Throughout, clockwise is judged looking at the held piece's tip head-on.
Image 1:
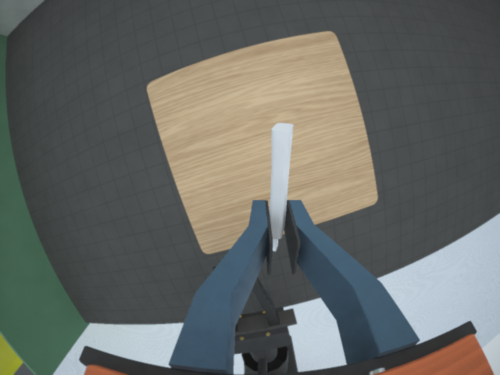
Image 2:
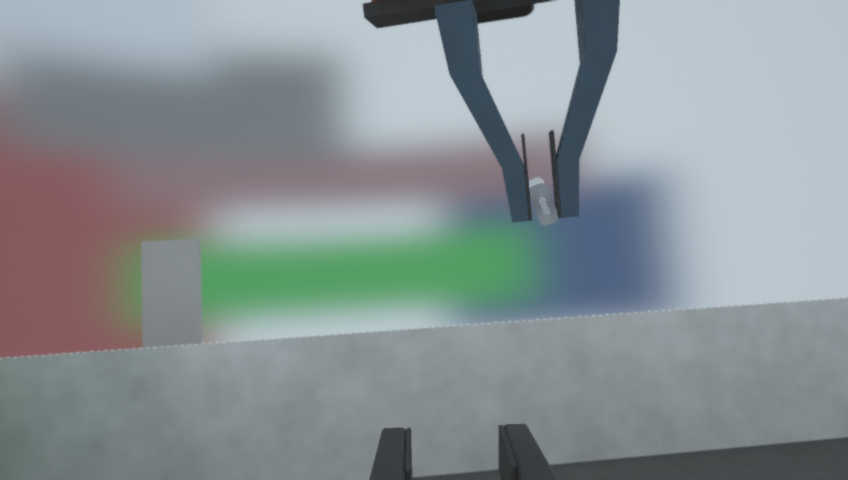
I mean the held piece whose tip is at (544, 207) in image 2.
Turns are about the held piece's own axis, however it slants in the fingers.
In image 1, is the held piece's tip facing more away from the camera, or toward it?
Away

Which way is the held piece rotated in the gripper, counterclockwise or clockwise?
Counterclockwise
